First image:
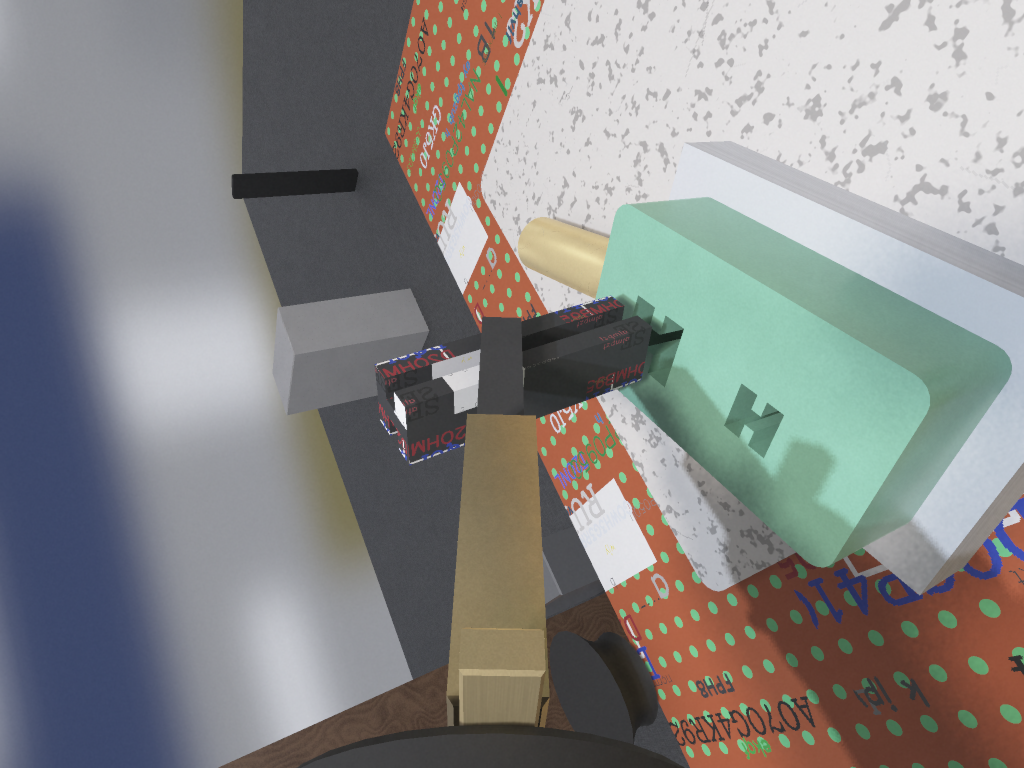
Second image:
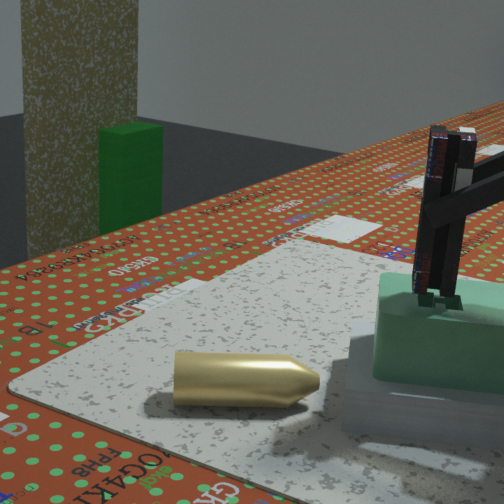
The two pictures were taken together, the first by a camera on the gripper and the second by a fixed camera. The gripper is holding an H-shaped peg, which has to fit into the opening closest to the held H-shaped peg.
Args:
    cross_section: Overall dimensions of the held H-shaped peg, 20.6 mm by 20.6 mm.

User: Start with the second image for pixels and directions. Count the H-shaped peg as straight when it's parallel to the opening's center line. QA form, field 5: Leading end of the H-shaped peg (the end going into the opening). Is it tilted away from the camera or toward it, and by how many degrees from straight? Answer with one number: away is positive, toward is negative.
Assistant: 6.1°

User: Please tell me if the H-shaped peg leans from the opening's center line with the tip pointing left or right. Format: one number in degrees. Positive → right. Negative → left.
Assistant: -0.7

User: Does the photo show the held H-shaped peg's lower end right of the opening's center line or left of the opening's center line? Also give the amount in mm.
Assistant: 4.4 mm left

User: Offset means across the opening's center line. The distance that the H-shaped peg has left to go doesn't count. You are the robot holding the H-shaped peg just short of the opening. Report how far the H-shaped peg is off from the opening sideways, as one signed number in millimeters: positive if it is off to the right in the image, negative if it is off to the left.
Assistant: -4.4 mm
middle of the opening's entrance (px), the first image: (651, 341)
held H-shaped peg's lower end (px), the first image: (625, 337)
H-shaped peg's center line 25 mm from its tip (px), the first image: (561, 358)
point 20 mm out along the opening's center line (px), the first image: (602, 352)
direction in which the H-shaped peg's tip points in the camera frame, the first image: [0.86, -0.29, 0.42]
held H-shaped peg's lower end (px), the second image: (432, 286)
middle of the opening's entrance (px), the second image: (439, 300)
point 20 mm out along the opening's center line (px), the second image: (444, 263)
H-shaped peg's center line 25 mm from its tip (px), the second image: (438, 241)
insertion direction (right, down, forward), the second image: [-0.05, 0.95, 0.32]
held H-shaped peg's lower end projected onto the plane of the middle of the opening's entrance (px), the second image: (430, 299)
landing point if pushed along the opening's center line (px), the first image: (642, 334)
